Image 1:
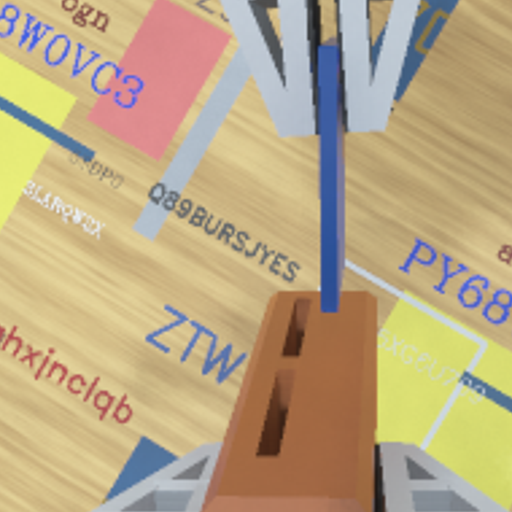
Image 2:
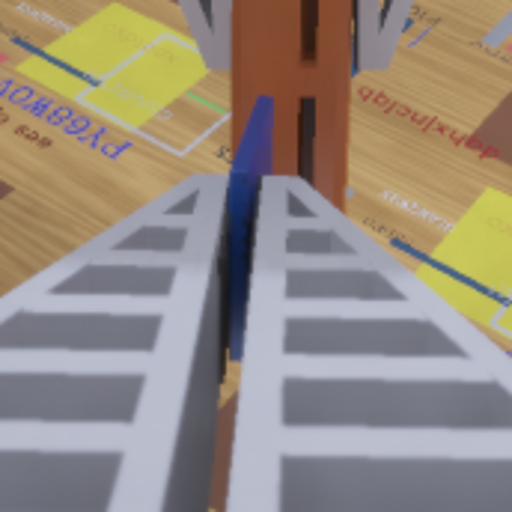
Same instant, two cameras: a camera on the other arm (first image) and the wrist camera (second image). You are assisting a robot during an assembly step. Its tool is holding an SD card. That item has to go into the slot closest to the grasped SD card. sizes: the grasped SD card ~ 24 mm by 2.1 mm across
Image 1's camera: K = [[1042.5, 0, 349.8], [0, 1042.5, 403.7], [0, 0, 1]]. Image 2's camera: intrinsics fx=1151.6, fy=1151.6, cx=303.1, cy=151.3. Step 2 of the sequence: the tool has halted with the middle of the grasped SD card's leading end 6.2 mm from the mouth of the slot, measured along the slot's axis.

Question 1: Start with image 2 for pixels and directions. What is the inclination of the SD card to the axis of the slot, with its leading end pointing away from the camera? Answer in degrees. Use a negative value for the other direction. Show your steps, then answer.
If it were straight, the SD card would be seen about 18° from end-on
It's seen about 20° from end-on
Its rear end leans 20 - 18 = 2° away from the camera, so its leading end points towards the camera
=> -2
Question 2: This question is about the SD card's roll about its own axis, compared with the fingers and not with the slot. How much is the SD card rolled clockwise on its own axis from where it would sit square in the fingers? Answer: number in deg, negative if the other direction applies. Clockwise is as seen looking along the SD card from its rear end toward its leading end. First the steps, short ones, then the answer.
Across its leading end, its midline runs from [257, 177] to [272, 177]
Square in the fingers, that would run from [257, 177] to [272, 177]
So it's rolled about 0°
=> 0
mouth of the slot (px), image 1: [297, 325]
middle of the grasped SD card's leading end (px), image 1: [334, 287]
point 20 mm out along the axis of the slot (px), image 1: [294, 184]
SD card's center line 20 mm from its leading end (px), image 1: [333, 138]
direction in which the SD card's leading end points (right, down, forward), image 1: [0.00, 0.93, 0.38]
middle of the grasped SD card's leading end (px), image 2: [265, 177]
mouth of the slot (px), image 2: [305, 177]
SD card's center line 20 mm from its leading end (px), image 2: [249, 230]
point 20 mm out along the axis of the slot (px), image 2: [295, 223]
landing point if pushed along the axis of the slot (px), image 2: [269, 164]
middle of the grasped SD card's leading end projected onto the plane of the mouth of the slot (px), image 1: [334, 330]
